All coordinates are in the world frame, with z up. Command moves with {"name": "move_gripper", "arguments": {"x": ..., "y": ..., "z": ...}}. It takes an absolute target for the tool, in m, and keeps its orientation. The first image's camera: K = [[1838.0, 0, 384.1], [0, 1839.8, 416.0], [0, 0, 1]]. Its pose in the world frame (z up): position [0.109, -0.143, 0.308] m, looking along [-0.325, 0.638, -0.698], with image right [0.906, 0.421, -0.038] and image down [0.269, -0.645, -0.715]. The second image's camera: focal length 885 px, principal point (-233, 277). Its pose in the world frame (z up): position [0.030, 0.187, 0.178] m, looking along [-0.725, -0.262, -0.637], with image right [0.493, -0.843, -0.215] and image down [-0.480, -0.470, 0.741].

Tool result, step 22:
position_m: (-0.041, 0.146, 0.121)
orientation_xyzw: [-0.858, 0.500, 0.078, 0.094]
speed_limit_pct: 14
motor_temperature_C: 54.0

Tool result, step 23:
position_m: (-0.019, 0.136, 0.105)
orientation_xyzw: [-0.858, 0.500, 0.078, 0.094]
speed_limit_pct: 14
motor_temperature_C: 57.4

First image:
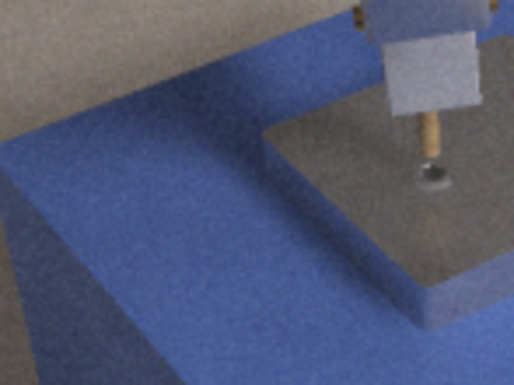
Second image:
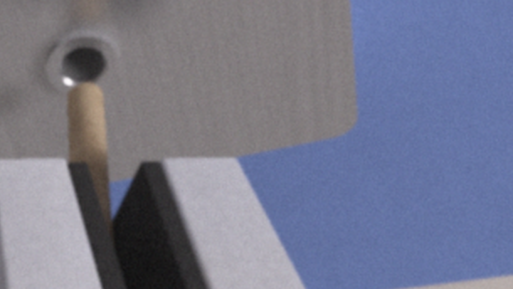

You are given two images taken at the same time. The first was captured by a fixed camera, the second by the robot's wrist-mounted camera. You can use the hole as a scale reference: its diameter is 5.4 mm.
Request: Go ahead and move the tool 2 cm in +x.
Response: {"name": "move_gripper", "arguments": {"x": 0.001, "y": 0.136, "z": 0.105}}
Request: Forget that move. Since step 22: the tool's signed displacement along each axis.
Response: (0.022, -0.010, -0.016)
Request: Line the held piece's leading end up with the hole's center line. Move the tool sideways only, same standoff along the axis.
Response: {"name": "move_gripper", "arguments": {"x": -0.019, "y": 0.137, "z": 0.105}}
